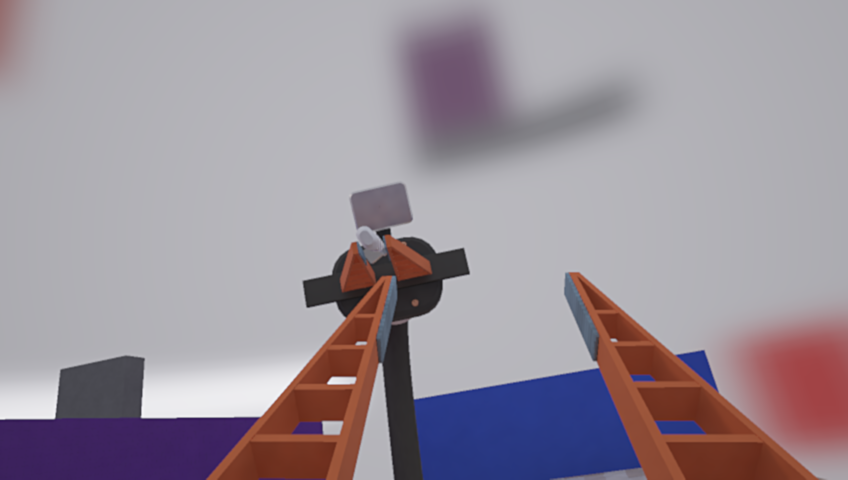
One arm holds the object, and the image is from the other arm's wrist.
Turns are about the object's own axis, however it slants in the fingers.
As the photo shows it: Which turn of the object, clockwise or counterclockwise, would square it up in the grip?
clockwise
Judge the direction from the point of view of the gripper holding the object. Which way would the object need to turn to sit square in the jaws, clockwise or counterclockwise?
counterclockwise
